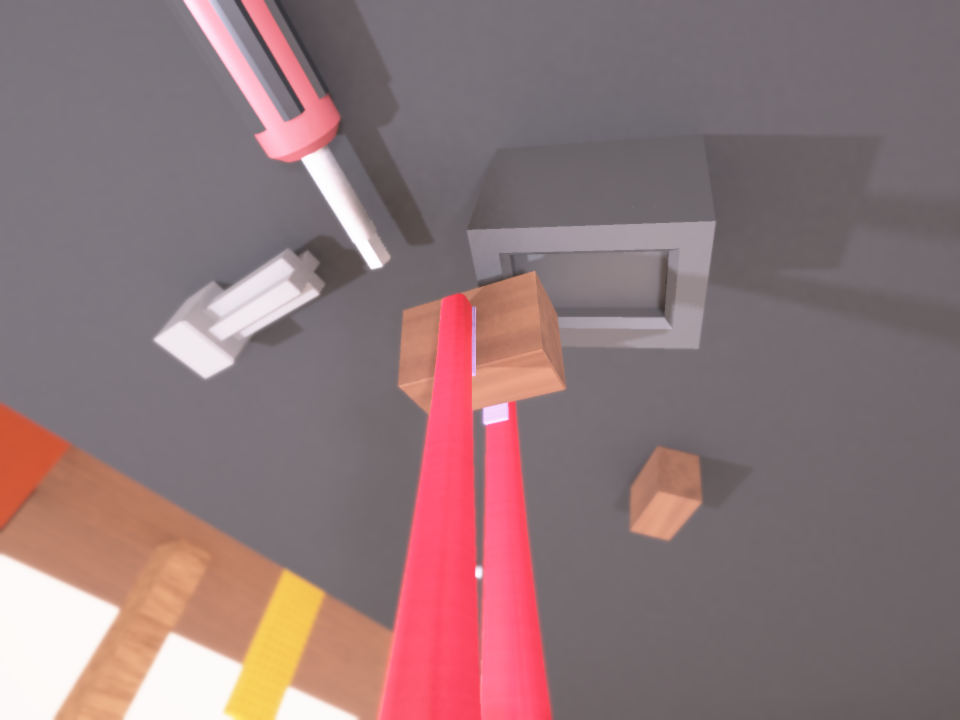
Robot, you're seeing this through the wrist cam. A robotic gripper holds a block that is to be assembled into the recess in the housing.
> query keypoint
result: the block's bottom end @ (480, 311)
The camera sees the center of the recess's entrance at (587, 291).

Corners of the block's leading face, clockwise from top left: (403, 309), (534, 269), (557, 313), (435, 346)
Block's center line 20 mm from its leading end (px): (482, 380)
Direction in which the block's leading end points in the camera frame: [-0.02, -0.83, 0.56]
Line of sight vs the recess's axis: 39°
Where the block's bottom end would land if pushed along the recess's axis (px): (485, 297)
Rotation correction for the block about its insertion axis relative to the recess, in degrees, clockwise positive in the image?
+13
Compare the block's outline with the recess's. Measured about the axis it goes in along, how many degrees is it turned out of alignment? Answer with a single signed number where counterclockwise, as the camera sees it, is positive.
+13 degrees
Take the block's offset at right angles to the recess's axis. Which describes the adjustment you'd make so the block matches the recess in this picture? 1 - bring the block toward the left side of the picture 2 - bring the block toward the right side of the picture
2
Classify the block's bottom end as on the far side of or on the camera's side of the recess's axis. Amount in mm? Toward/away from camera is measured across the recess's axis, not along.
Far side, 7.8 mm
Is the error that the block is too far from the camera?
Yes
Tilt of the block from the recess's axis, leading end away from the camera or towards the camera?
Towards
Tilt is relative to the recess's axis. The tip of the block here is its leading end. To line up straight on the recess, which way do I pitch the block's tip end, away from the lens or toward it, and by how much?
Away from the lens, 8°
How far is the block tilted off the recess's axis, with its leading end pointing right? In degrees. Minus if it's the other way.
-13
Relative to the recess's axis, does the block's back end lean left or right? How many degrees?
Right, 13°
